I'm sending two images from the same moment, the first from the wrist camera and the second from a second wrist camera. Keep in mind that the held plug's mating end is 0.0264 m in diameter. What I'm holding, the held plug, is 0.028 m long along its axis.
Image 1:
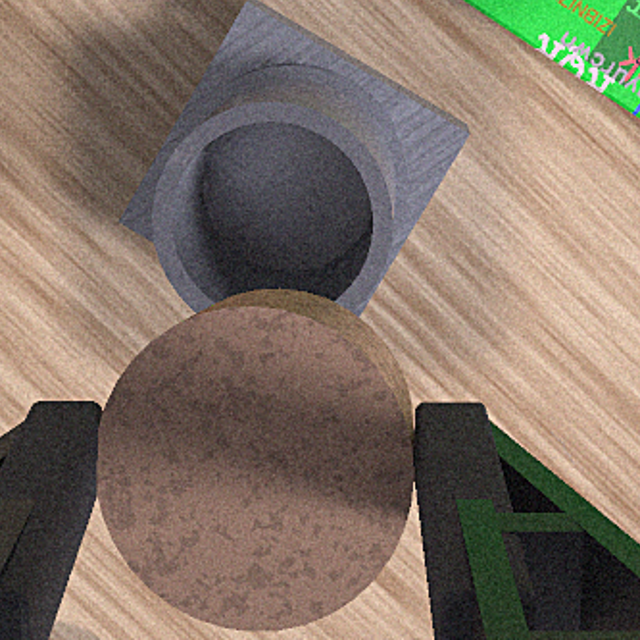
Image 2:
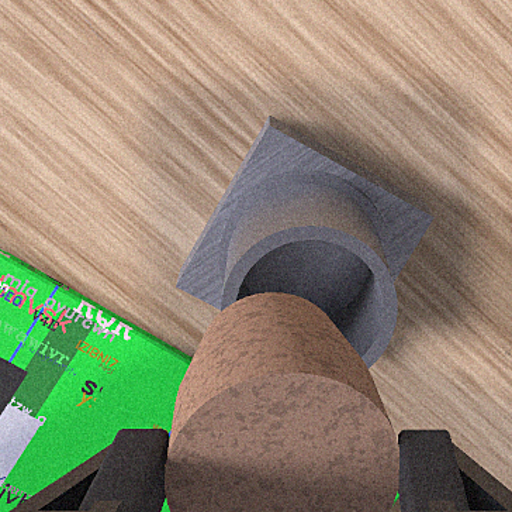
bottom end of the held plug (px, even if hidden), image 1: (298, 391)
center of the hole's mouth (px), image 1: (272, 222)
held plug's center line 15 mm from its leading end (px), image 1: (276, 428)
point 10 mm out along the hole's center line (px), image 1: (264, 238)
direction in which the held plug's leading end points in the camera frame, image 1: [0.10, 0.00, 0.99]
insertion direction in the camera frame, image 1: [0.04, -0.09, 1.00]
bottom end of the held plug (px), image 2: (270, 356)
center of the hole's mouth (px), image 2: (309, 310)
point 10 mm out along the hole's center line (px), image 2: (311, 331)
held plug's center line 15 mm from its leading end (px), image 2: (277, 414)
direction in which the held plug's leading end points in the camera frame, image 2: [-0.13, -0.33, 0.93]
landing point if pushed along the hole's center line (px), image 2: (271, 262)
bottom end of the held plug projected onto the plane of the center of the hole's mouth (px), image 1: (322, 292)
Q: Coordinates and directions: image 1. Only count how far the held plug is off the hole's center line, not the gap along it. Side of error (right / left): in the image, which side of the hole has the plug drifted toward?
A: Right
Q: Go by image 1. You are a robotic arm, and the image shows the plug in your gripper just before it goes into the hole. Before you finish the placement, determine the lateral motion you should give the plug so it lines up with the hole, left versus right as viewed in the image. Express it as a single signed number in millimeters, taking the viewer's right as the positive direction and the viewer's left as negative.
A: -6.8 mm
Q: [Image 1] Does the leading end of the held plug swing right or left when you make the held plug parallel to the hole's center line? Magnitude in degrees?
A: 4 deg left
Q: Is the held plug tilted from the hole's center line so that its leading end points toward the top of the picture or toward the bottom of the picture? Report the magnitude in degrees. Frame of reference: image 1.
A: 5 deg down
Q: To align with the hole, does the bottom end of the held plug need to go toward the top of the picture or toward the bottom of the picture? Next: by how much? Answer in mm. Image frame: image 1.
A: 9.5 mm up
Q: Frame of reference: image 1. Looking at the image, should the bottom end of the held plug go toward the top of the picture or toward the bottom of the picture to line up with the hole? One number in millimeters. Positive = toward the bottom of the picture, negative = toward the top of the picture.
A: -9.5
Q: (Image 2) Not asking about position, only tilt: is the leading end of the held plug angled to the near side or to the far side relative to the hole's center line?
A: near side
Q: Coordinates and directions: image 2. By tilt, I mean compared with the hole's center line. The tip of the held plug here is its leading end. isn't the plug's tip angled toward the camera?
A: yes
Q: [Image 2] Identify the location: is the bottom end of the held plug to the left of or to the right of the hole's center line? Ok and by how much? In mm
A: 6.6 mm left
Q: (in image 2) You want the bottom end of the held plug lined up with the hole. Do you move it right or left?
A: right
